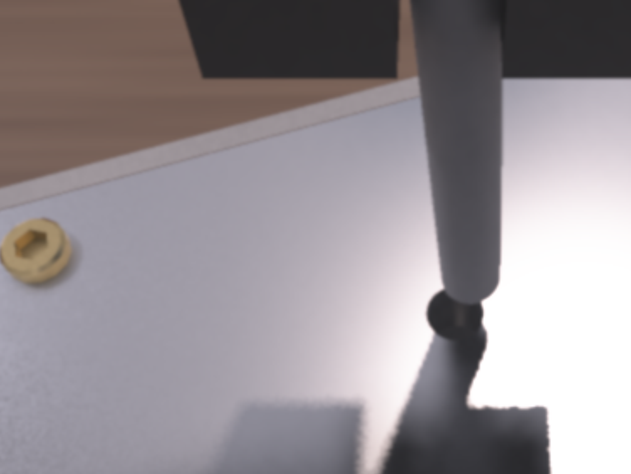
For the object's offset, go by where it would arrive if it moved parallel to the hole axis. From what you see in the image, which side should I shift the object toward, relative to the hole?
The left

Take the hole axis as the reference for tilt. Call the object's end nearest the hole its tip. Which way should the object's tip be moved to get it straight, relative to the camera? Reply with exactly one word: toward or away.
toward
